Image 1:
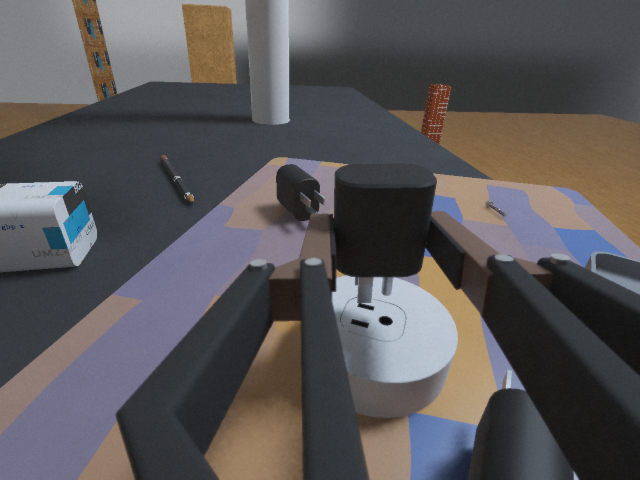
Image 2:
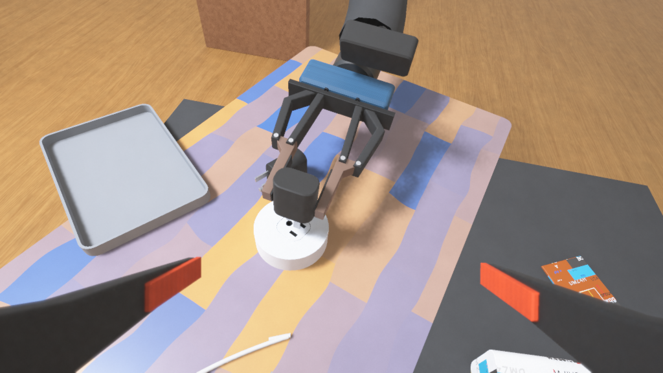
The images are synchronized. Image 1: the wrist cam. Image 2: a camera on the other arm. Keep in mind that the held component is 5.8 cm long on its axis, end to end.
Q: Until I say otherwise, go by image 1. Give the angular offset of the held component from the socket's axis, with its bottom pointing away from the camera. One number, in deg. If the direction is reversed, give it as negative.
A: 1
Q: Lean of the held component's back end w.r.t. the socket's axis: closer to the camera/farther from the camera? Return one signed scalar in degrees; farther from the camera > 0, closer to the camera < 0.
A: -1
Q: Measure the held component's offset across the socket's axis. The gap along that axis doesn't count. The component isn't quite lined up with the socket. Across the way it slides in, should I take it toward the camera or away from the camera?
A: toward
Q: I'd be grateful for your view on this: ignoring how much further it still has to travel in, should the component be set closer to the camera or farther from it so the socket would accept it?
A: closer
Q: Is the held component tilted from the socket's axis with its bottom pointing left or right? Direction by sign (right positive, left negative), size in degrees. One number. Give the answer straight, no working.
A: 2
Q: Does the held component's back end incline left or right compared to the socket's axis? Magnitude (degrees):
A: 2 degrees left
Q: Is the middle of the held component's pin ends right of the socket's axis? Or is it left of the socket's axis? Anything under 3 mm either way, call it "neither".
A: neither
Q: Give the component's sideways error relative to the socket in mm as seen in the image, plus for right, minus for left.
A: -2 mm
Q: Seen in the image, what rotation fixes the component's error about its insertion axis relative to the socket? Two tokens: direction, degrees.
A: clockwise 19
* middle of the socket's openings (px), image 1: (373, 317)
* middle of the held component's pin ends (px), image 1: (373, 293)
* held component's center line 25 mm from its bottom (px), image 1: (377, 247)
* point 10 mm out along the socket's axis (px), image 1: (375, 301)
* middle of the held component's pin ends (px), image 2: (294, 220)
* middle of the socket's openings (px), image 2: (293, 226)
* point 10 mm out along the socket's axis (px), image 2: (293, 220)
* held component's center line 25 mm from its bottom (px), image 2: (295, 204)
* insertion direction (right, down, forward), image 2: [-0.07, 0.64, 0.76]
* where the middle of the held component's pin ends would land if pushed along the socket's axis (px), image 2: (294, 228)
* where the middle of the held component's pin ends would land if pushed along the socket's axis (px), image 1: (370, 315)
